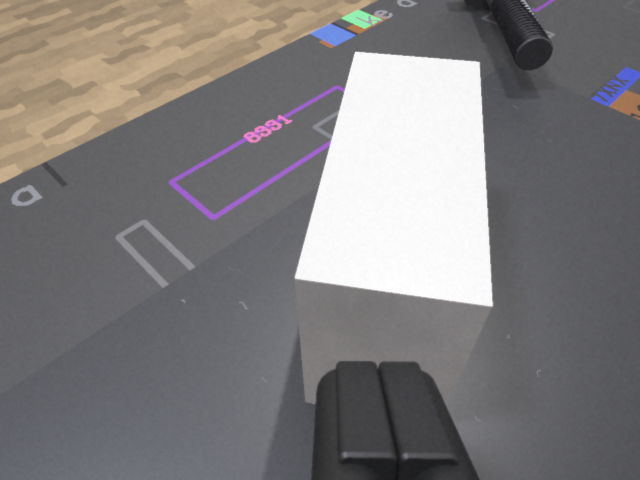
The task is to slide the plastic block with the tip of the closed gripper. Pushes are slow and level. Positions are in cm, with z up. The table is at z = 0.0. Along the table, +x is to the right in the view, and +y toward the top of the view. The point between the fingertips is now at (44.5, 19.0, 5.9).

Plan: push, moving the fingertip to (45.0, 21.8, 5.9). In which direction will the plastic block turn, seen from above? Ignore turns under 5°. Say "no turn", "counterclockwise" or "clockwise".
no turn

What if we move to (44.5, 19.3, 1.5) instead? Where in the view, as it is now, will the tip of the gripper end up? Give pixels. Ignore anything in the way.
(364, 460)

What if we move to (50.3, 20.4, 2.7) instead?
(572, 402)
